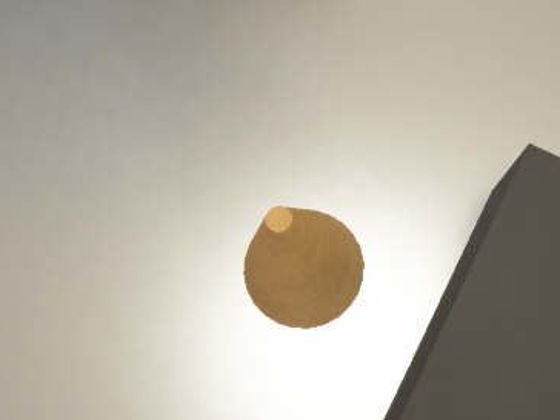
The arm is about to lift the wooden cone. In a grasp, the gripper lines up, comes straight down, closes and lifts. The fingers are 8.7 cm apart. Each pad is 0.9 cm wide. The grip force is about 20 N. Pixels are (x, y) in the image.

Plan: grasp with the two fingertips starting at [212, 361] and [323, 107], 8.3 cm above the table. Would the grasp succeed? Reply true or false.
true
